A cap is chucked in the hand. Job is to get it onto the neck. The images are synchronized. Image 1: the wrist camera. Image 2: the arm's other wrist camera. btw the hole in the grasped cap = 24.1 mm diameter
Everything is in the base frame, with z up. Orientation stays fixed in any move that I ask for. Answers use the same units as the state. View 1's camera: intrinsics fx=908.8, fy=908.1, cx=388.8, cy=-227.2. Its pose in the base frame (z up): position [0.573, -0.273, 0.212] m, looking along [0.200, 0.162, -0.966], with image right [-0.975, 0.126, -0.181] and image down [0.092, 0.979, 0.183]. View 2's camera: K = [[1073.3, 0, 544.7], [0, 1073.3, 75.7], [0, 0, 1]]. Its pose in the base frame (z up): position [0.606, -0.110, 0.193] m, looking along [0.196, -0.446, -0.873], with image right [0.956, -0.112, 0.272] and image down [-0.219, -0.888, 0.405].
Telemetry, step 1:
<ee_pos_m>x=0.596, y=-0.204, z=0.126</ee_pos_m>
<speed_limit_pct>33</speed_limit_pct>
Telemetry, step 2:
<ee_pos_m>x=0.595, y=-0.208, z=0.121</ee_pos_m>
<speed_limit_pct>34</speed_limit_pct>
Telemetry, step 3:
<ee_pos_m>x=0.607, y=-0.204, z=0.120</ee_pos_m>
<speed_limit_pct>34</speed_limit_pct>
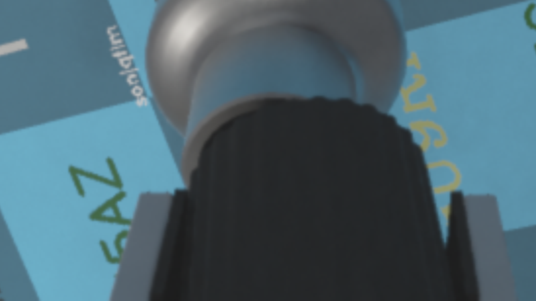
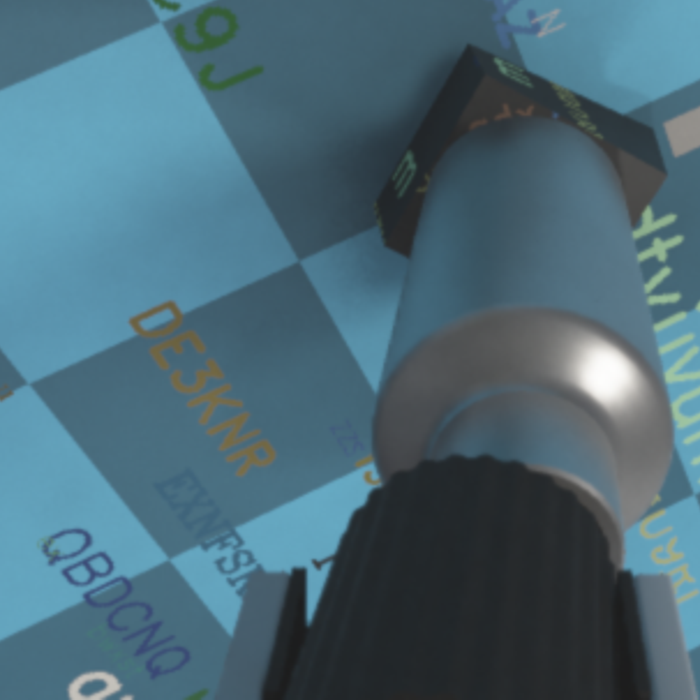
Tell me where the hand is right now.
x=0.607, y=-0.204, z=0.120
